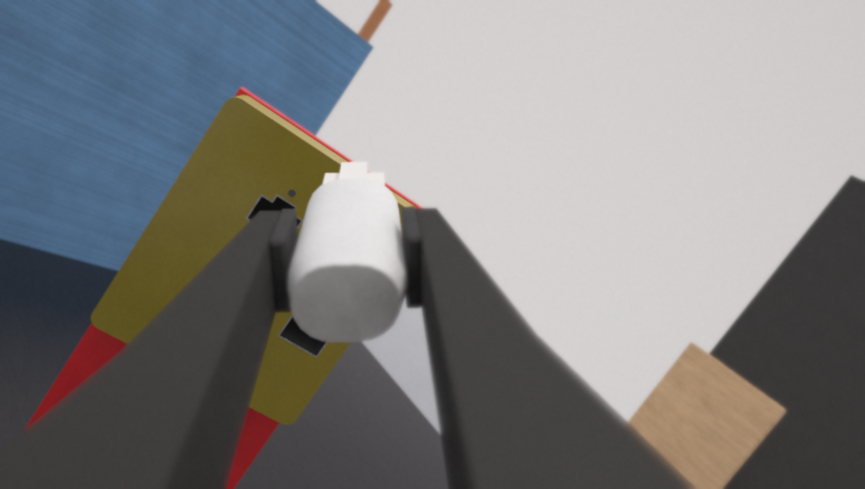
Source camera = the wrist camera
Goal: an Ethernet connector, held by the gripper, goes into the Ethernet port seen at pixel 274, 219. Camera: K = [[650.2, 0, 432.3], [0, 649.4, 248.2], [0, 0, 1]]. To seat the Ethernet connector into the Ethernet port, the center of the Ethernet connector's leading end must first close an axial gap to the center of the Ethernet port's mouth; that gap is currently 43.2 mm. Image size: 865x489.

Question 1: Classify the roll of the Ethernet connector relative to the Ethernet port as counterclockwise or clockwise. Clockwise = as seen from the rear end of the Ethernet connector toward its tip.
counterclockwise

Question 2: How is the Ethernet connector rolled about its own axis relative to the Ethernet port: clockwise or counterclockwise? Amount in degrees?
counterclockwise, 36°

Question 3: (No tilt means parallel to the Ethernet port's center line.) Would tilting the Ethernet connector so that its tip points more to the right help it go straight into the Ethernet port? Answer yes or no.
no

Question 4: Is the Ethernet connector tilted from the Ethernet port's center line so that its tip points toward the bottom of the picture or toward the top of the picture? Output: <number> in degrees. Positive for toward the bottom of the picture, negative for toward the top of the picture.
-7

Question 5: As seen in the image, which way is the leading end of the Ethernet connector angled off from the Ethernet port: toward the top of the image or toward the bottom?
top

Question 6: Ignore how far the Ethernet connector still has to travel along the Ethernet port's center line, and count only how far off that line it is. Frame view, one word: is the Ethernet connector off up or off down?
up

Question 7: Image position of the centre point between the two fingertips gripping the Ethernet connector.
(350, 239)

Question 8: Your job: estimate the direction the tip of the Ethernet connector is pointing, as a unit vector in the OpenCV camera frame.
[-0.09, -0.38, 0.92]

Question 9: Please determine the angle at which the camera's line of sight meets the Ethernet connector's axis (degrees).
17°

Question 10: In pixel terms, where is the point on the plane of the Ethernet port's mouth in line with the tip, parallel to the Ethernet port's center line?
(349, 160)

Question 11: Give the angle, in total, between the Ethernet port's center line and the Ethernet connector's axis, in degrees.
8°

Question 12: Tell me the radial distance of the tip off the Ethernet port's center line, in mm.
25.6 mm
